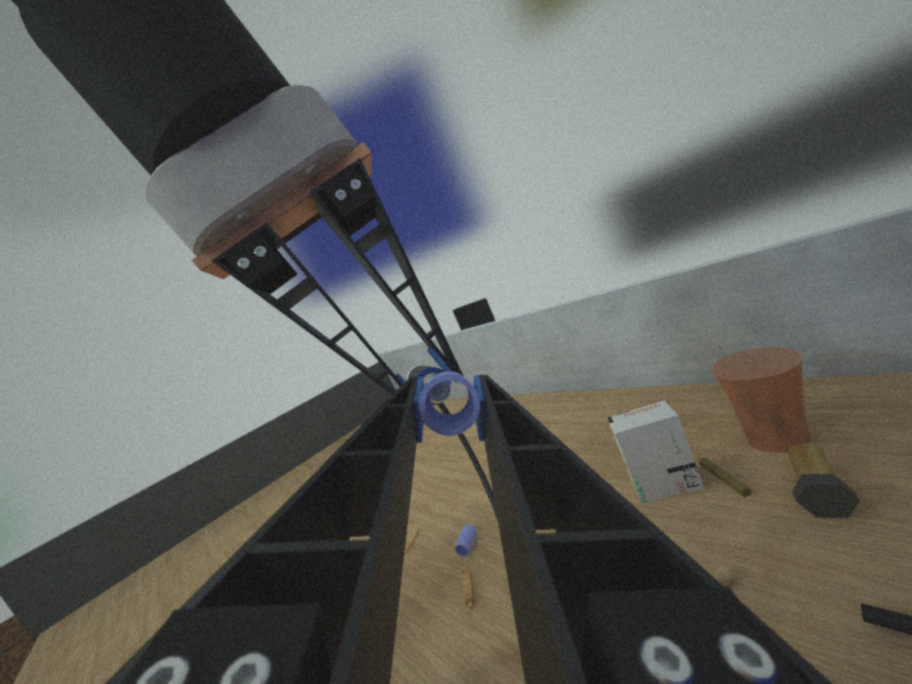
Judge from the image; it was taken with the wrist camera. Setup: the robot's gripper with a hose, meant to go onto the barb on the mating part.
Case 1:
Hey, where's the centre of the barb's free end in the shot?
(438, 389)

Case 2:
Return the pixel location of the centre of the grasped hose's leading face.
(449, 395)

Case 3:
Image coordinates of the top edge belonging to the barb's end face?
(438, 377)

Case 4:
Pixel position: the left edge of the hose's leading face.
(425, 395)

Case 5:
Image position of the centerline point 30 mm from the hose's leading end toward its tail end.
(449, 404)

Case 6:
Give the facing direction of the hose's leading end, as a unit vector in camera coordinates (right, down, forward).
[-0.01, 0.05, 1.00]

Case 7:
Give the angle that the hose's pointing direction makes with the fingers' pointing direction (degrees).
20°

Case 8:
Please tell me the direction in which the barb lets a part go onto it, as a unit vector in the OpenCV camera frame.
[-0.17, 0.05, 0.98]

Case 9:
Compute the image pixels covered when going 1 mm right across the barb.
2.1

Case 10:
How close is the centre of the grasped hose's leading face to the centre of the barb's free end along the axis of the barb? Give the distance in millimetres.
Can't tell exactly when looking along the axis: probably 15 to 34 mm. A side view would help.

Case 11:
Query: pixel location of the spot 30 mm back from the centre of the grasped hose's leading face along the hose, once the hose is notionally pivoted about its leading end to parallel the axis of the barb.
(465, 404)

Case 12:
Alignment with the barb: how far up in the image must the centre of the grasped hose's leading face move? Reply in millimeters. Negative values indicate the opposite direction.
0

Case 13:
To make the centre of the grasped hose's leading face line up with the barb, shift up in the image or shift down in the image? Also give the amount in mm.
0 mm

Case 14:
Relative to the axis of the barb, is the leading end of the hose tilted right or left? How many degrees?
Right, 9°

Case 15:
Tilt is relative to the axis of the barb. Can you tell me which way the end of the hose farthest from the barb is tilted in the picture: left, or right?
Left

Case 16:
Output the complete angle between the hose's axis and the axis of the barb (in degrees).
9°
